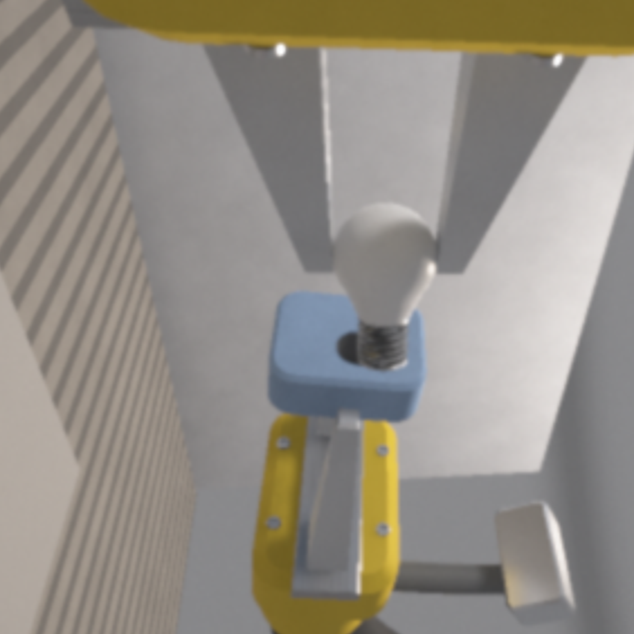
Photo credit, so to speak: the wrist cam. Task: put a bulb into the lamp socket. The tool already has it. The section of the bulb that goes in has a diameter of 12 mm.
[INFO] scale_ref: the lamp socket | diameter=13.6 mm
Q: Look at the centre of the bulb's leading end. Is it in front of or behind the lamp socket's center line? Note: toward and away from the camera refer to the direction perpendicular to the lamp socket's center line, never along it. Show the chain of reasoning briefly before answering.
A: Leading end at (382, 359), lamp socket at (359, 348)
Gap along the axis ≈ 24.3 mm
Pushed straight in, it lands at (369, 421)
Its miss has a component of 69.9 px toward the viewer
Scale that way ≈ 2.8 px/mm
Offset = 69.9 / 2.8 = 25.0 mm
Answer: in front
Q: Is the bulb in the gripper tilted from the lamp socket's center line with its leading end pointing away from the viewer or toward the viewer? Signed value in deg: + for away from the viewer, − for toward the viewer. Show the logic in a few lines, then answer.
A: Leading end at (382, 359)
30 mm back along its center line: (385, 239)
If it were straight, that would be at (402, 263)
The difference has a component of 27.0 px away from the viewer
At about 2.96 px/mm, that's 27.0 / 2.96 = 9.1 mm
Its rear end leans asin(9.1 / 30) = 18° that way, so its leading end points toward the viewer
Answer: -18
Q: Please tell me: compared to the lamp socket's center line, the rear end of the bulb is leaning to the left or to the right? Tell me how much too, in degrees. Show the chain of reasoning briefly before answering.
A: Leading end at (382, 359)
30 mm back along its center line: (385, 239)
If it were straight, that would be at (402, 263)
The difference has a component of 20.9 px to the left
At about 4.73 px/mm, that's 20.9 / 4.73 = 4.4 mm
Its rear end leans asin(4.4 / 30) = 8° that way, so its leading end points to the right
Answer: 8° left
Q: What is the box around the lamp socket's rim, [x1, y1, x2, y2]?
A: [335, 331, 382, 365]
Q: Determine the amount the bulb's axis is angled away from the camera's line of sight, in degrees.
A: 60
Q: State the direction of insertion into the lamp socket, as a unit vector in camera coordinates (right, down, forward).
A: [-0.16, 0.70, 0.70]
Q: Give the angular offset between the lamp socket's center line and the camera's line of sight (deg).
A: 43
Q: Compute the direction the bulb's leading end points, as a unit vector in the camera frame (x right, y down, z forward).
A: [-0.03, 0.90, 0.44]
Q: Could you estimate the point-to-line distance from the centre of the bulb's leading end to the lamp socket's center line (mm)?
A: 25.8
